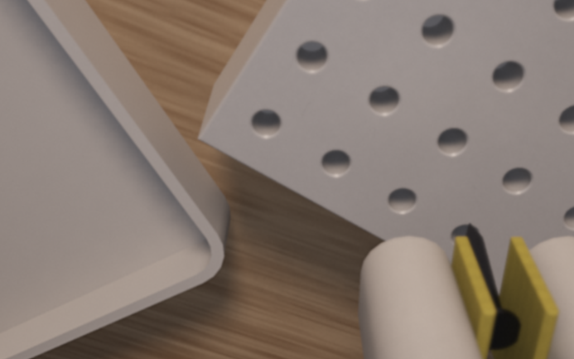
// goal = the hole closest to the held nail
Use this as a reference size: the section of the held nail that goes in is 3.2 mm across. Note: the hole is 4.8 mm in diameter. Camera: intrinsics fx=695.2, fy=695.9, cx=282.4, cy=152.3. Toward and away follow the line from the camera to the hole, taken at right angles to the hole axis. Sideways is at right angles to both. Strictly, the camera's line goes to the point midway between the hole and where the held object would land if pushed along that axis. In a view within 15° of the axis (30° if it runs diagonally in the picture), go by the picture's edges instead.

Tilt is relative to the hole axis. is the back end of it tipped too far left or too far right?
left
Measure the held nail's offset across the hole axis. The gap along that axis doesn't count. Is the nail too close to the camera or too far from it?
Too close
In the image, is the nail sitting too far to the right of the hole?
Yes
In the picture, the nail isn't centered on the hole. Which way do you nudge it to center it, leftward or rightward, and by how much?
Leftward, 1 mm
